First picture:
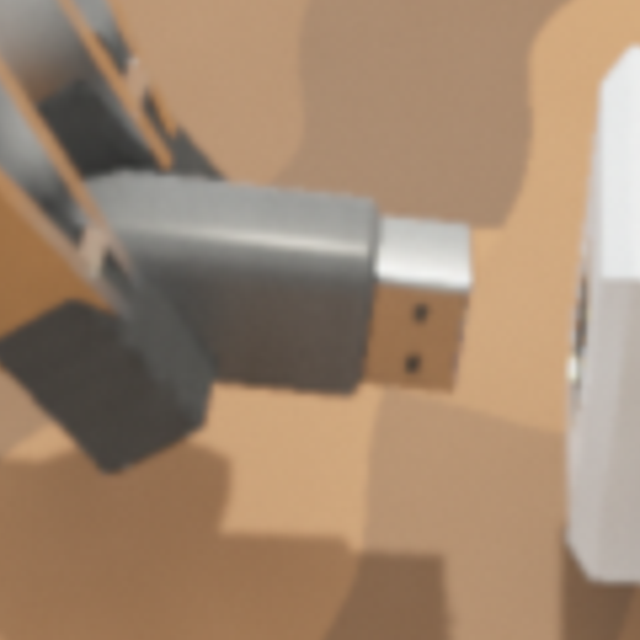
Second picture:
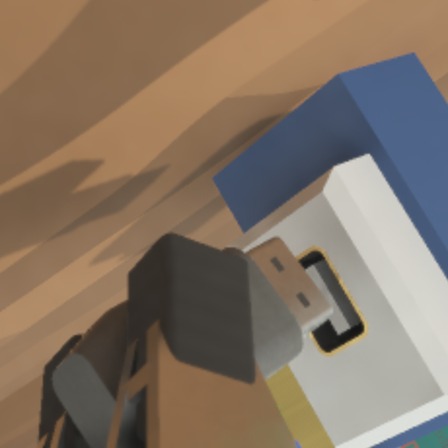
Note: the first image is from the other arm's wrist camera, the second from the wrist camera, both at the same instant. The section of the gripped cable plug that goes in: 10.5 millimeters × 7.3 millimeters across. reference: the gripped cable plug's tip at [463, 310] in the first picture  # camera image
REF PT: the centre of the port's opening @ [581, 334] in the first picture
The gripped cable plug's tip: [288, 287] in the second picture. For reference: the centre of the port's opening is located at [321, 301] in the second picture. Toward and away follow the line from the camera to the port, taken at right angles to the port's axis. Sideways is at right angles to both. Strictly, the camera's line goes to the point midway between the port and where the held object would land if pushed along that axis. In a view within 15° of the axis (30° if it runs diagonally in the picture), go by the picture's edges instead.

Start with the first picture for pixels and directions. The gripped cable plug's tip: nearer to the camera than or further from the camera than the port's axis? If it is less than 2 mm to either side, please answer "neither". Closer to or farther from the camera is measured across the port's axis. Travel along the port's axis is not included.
further

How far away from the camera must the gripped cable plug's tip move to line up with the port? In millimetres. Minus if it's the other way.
-4.8

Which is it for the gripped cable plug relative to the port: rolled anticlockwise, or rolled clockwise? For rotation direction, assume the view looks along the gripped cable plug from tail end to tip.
anticlockwise

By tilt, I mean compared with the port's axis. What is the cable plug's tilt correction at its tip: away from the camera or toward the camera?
The tip needs 3.0° toward the camera.

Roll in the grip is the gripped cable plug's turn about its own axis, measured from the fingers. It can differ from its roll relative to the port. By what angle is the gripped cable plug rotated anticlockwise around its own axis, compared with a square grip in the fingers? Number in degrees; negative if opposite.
-2.3

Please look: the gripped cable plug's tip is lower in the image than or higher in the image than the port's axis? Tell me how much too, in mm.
higher, 1.1 mm

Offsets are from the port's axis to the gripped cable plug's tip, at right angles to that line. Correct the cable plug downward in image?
Yes

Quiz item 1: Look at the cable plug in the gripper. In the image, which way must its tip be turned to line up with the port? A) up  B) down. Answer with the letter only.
A

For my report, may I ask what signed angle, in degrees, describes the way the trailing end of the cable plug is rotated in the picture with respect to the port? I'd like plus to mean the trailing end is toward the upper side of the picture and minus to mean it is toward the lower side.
+2.4°
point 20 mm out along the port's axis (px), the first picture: [293, 315]
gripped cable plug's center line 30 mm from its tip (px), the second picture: [96, 402]
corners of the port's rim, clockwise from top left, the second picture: [277, 274], [318, 246], [368, 330], [324, 355]
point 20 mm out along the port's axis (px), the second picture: [206, 358]
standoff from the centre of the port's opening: 8.2 mm
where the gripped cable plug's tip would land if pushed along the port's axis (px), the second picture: [333, 267]
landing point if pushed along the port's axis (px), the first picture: [578, 317]
